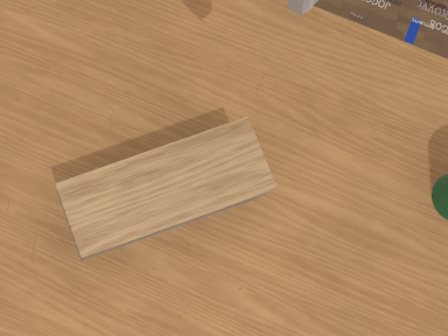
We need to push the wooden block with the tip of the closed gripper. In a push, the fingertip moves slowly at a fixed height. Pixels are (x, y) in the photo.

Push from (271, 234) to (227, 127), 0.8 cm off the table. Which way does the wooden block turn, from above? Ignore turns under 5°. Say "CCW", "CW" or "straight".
CCW
